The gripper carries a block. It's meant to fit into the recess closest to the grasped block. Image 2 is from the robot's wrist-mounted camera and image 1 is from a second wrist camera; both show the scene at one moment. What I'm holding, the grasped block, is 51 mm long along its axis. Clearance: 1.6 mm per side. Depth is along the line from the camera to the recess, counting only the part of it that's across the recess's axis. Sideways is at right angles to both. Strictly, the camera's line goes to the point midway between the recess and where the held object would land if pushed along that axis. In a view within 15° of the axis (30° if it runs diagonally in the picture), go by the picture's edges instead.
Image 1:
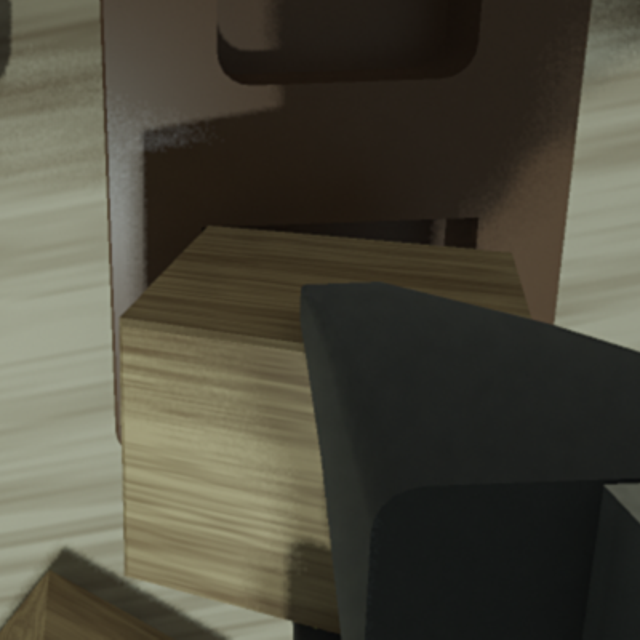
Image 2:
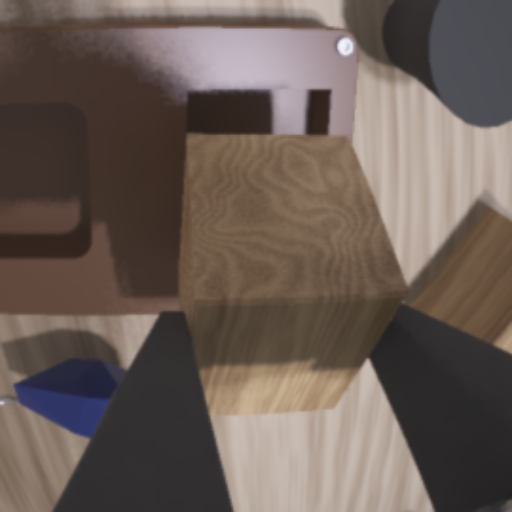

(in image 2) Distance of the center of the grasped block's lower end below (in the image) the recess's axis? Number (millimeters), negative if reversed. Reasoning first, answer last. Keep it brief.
Leading end at x=256, y=209, recess at x=257, y=180
Gap along the axis ≈ 15.9 mm
Pushed straight in, it lands at x=244, y=189
Its miss has a component of 8.8 px down in the image
Scale that way ≈ 3.0 px/mm
Offset = 8.8 / 3.0 = 2.9 mm
Answer: 2.9
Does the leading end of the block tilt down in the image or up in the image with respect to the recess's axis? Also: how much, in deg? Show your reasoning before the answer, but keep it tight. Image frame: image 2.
Leading end at x=256, y=209
50 mm back along its center line: x=279, y=364
If it were straight, that would be at x=309, y=301
The difference has a component of 73.2 px down in the image
At about 3.78 px/mm, that's 73.2 / 3.78 = 19.4 mm
Its rear end leans asin(19.4 / 50) = 23° that way, so its leading end points up in the image
Answer: 23° up
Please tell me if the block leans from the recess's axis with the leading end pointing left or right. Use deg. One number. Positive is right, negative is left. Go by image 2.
3
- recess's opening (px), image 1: x=336, y=322
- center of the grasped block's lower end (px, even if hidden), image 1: x=346, y=341
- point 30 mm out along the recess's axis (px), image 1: x=385, y=399
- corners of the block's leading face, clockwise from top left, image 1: x=213, y=229, x=505, y=255, x=489, y=463, x=213, y=413
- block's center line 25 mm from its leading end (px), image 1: x=331, y=402
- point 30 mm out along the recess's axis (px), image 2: x=283, y=218
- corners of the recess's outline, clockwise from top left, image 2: x=186, y=89, x=331, y=89, x=315, y=258, x=183, y=265
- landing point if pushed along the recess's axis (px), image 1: x=323, y=305
